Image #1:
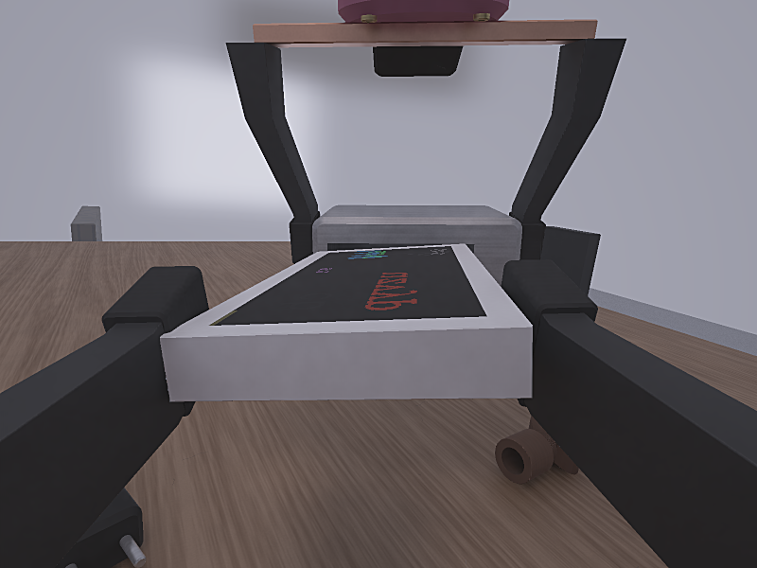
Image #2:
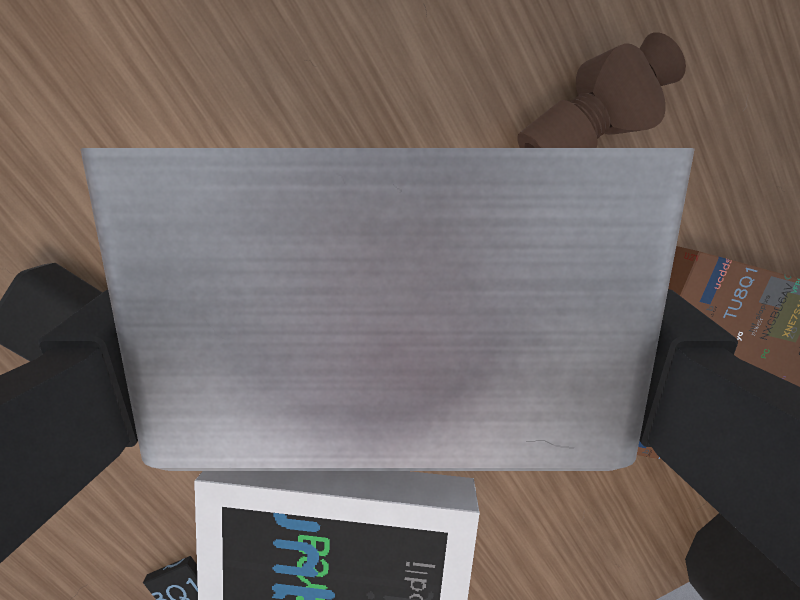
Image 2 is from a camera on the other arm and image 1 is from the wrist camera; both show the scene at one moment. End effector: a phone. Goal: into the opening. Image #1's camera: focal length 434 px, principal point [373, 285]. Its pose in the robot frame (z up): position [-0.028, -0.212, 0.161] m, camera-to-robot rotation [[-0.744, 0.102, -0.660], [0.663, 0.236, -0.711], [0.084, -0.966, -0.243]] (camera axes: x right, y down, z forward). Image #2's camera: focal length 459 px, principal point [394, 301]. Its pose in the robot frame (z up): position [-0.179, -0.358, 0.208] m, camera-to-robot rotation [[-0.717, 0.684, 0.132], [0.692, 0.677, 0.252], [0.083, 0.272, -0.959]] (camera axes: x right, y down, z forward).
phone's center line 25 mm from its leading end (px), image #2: [334, 585]
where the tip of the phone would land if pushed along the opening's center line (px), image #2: [337, 428]
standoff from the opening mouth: 11.1 mm
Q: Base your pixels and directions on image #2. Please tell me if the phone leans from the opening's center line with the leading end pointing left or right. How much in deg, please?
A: right, 5°
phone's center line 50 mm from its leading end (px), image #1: [375, 292]
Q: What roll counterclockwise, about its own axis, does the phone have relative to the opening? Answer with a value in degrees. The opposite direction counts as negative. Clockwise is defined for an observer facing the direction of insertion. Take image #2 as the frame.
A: 4
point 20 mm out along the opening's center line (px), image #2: [360, 508]
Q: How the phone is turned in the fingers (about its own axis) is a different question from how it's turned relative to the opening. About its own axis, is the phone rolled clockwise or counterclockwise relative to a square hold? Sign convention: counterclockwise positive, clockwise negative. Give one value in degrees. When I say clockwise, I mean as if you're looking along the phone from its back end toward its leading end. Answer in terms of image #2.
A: 3
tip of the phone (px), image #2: [339, 478]
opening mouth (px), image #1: [400, 261]
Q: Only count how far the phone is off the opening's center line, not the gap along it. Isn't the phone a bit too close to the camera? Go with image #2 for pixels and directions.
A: Yes
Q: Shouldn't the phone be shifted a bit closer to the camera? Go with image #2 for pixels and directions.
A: No
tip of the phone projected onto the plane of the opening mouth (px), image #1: [390, 255]
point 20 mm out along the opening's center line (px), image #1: [401, 274]
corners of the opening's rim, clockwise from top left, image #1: [327, 243], [474, 244], [472, 278], [328, 277]
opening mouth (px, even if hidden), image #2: [357, 422]
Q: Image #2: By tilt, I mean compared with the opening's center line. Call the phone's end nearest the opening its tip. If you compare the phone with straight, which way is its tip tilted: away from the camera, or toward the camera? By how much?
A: Away from the camera, 3 degrees
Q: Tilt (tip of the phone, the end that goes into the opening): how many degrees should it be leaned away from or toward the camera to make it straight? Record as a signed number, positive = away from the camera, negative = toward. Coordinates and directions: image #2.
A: -3°
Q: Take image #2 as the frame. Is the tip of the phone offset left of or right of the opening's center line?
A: left
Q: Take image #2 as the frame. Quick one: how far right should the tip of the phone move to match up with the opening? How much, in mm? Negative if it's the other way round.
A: 3.8
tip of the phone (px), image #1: [390, 261]
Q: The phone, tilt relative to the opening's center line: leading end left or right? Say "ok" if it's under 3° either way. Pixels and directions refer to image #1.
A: right
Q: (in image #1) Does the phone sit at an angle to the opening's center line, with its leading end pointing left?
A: no
